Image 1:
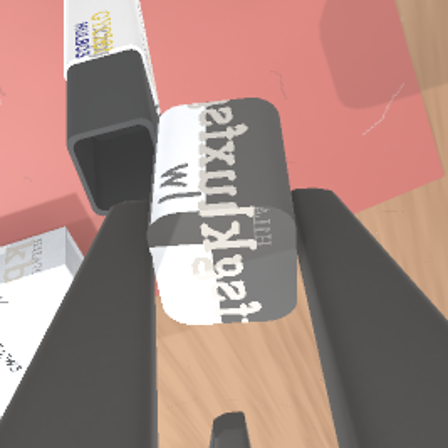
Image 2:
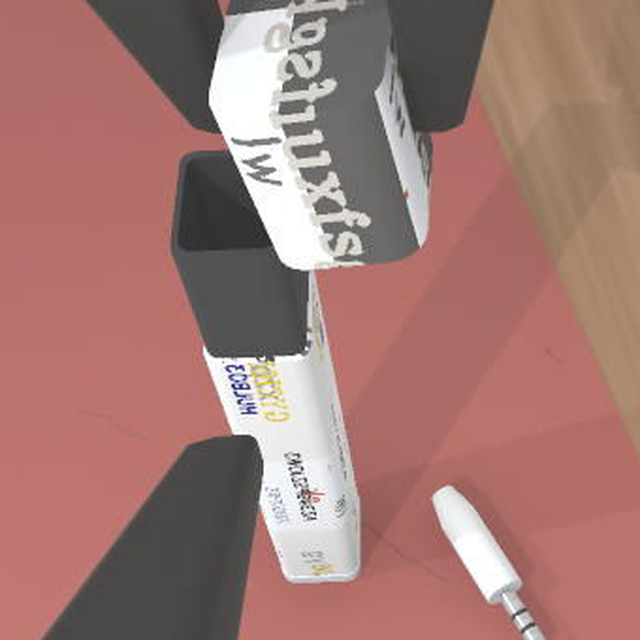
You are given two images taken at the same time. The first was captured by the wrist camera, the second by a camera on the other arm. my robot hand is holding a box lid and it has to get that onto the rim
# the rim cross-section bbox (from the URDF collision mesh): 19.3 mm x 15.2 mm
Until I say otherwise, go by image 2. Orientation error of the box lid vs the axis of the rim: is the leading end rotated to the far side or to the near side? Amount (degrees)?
Near side, 3°
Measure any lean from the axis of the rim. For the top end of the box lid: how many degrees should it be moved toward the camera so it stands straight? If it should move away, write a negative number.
+3°
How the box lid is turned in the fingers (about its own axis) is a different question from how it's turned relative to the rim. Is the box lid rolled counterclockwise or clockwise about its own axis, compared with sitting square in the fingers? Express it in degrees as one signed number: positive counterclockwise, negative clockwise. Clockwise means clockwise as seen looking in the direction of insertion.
4
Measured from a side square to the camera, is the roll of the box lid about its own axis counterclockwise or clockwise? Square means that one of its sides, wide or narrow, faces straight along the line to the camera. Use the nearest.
Clockwise
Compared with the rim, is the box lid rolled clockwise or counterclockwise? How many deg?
Clockwise, 4°
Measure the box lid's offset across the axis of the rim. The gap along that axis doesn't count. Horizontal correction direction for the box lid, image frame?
left
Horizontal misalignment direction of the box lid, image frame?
right
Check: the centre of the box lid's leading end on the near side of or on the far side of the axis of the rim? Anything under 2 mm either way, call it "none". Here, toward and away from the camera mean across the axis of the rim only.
Near side
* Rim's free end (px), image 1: (121, 170)
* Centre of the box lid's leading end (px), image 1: (221, 159)
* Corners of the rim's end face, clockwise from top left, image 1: (62, 138), (150, 115), (174, 199), (95, 218)
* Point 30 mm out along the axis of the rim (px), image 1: (134, 302)
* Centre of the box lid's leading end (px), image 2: (356, 197)
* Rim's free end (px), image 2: (230, 201)
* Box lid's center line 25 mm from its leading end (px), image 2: (303, 43)
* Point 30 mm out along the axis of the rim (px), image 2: (179, 15)
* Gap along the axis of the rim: 0.17 cm
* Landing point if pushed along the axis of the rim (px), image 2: (357, 205)
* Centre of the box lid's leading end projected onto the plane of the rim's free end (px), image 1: (219, 153)
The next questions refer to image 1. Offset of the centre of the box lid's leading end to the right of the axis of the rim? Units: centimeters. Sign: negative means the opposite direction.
1.74
